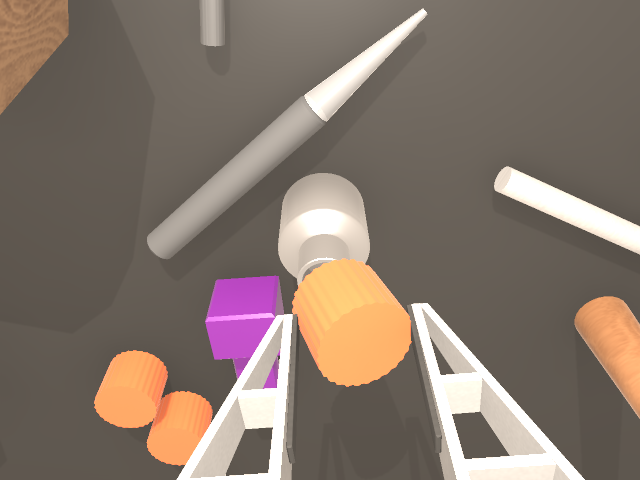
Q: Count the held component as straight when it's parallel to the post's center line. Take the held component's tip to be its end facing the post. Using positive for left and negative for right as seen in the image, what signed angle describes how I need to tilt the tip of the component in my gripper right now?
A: -19°
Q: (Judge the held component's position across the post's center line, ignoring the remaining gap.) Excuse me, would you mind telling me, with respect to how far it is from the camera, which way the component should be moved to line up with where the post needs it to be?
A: Farther from the camera
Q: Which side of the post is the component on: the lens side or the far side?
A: the lens side
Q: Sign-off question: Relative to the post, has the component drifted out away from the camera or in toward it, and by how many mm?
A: In toward the camera, 3.9 mm
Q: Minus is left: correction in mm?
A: -2.7 mm
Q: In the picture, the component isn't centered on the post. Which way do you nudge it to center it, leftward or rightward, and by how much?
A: Leftward, 2.7 mm
